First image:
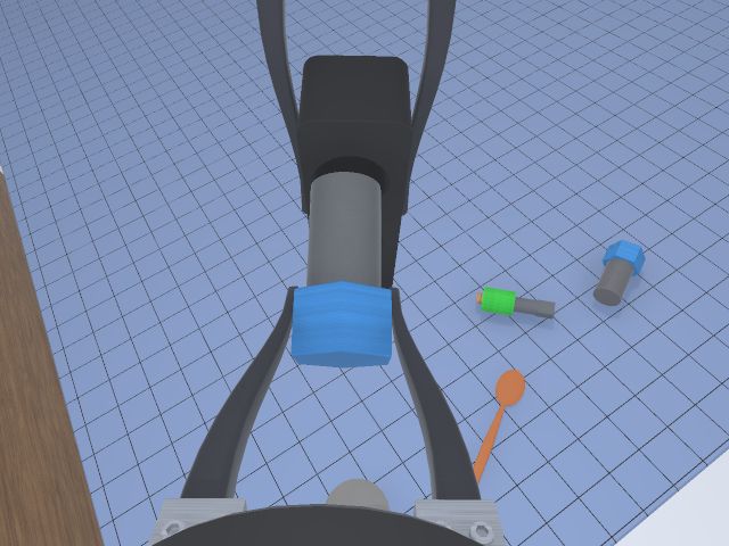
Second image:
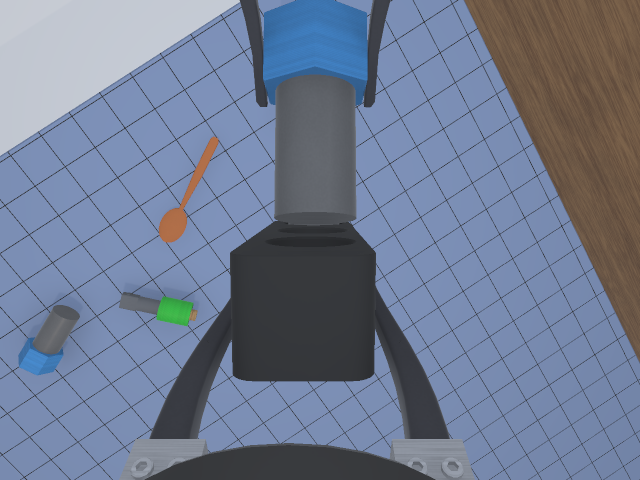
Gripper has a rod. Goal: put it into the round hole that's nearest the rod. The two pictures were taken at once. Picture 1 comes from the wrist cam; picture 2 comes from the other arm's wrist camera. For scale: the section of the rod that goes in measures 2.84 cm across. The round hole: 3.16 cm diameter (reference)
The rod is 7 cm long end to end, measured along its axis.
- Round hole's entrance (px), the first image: (350,183)
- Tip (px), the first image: (345,189)
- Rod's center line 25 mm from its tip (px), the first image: (344,246)
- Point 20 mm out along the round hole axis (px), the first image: (349,221)
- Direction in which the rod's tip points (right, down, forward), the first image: [0.01, -0.95, 0.32]
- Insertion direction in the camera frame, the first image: [0.00, -0.86, 0.51]
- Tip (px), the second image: (315,218)
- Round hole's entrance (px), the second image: (310,241)
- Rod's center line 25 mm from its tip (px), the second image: (315,148)
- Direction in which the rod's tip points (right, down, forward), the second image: [0.00, 0.99, -0.10]
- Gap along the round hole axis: 8.6 mm
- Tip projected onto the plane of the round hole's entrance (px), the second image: (315,243)
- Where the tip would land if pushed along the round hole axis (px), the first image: (346,173)
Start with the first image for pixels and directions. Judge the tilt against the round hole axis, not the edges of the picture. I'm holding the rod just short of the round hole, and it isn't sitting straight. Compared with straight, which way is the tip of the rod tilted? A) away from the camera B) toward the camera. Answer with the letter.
B
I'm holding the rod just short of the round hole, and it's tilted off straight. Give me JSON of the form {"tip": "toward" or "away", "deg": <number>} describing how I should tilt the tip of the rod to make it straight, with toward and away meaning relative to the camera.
{"tip": "away", "deg": 12}
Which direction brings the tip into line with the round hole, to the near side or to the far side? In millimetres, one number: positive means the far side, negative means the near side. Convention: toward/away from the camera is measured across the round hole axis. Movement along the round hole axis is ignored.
6.4
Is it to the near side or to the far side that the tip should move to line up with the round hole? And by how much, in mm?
6.4 mm to the far side
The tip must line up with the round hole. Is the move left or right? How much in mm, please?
1.9 mm right
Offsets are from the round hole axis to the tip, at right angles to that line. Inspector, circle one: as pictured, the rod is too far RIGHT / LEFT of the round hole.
Left
